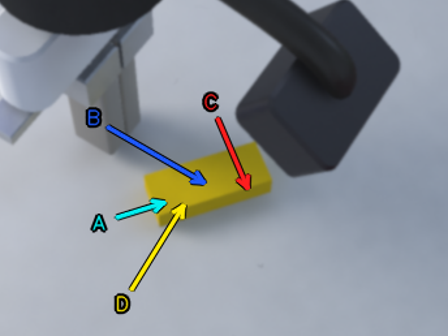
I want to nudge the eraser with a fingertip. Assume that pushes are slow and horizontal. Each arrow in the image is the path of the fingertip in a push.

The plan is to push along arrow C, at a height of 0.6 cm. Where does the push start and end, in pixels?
From (217, 119) to (247, 187)

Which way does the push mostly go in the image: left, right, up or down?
down

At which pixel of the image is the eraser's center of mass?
(207, 183)

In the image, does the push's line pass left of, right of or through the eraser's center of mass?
Right of it

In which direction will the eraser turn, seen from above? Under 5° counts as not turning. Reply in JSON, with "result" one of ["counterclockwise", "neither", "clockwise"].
{"result": "clockwise"}
